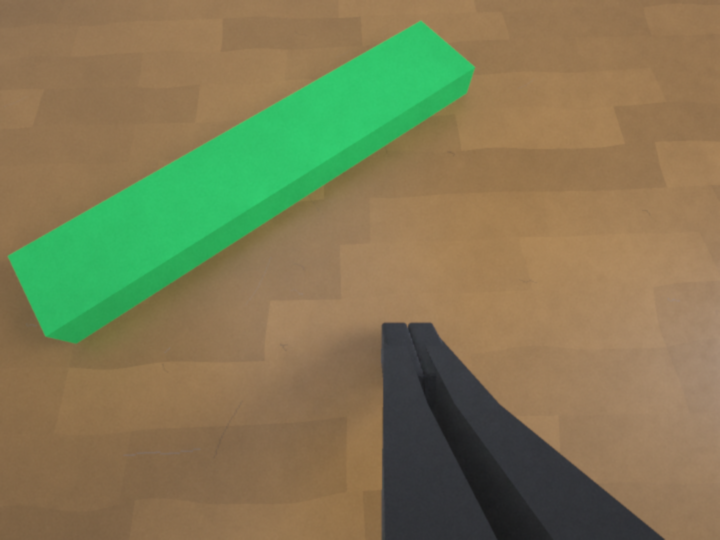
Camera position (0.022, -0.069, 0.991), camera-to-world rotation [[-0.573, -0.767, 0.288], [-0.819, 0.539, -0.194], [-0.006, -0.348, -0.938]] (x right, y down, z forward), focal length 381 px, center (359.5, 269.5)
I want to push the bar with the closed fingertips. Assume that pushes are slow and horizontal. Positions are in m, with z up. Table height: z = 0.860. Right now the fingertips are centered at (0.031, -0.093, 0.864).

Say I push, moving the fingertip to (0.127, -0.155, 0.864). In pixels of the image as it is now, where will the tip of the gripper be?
(386, 80)

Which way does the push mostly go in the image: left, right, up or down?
up

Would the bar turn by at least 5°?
Yes
